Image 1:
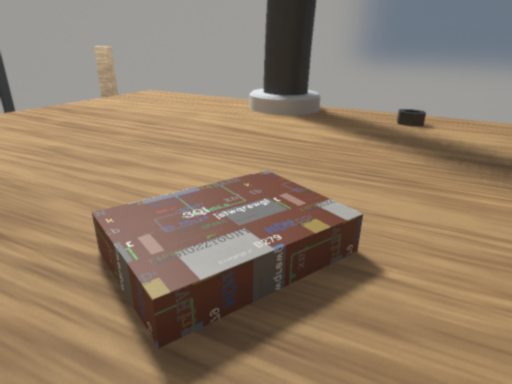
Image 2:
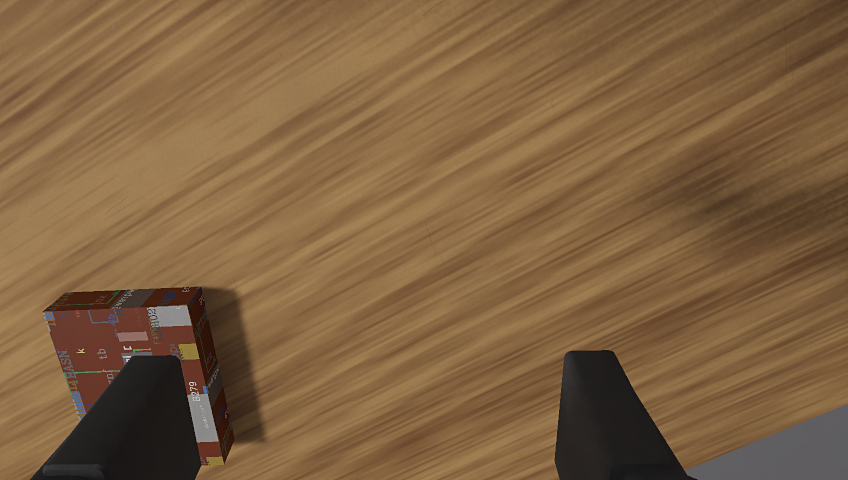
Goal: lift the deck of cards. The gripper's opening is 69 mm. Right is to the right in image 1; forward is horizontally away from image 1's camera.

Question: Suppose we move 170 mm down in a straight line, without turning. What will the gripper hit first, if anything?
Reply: The table
